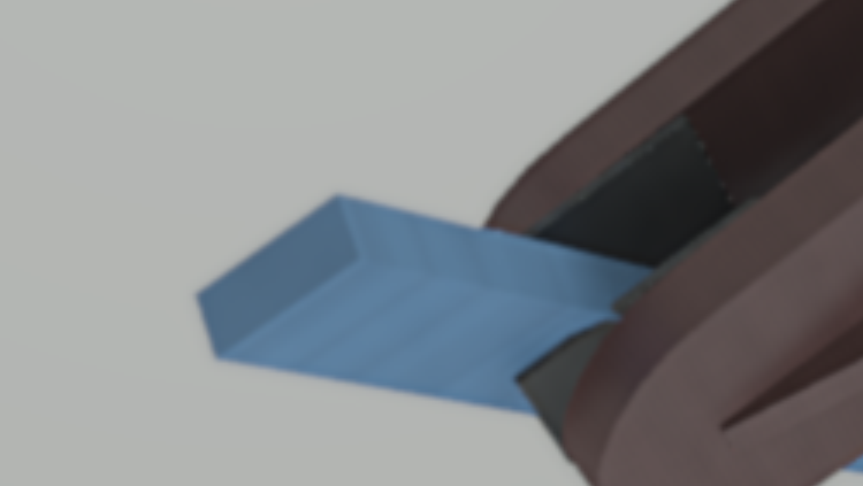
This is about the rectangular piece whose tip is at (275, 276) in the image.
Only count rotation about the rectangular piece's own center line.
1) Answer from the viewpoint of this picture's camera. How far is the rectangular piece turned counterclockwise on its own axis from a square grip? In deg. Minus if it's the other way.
-18

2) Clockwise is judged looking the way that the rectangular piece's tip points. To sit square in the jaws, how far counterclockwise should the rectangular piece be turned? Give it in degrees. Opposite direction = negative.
-18

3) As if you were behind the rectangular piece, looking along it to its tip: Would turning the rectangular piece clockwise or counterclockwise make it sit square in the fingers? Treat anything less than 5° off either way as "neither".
Clockwise
